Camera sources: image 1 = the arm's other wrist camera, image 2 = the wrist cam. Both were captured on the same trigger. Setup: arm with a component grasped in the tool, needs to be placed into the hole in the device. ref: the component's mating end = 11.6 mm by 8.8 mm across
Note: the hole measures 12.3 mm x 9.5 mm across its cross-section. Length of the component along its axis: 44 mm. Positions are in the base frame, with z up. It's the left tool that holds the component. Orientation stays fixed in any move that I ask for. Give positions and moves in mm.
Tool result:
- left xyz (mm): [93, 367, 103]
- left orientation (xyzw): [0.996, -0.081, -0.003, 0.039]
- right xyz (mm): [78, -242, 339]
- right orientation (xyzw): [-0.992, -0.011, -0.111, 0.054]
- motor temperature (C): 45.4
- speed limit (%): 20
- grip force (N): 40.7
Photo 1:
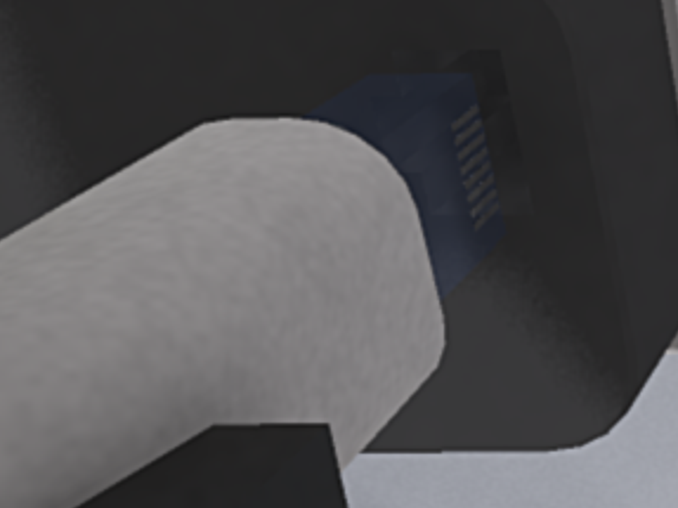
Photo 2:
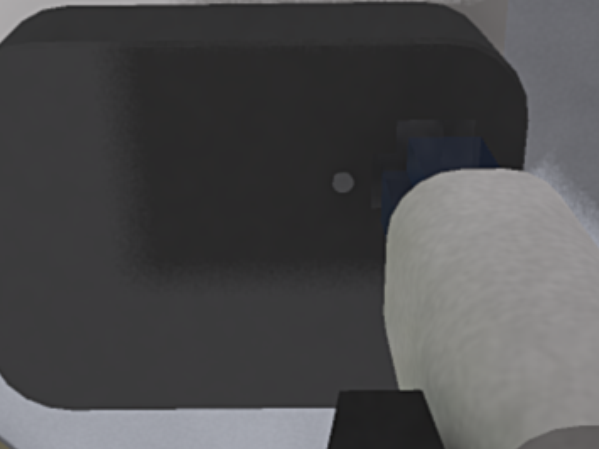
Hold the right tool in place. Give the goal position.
[78, -242, 339]
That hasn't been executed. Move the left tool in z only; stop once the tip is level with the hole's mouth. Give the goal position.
[93, 367, 99]
